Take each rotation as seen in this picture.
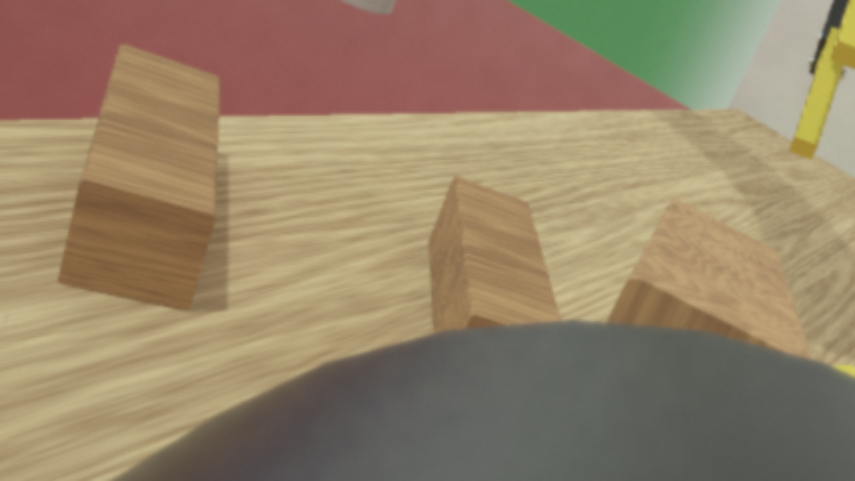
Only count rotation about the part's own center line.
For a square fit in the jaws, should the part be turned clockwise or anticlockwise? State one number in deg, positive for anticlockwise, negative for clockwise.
27

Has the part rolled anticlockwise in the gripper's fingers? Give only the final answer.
no
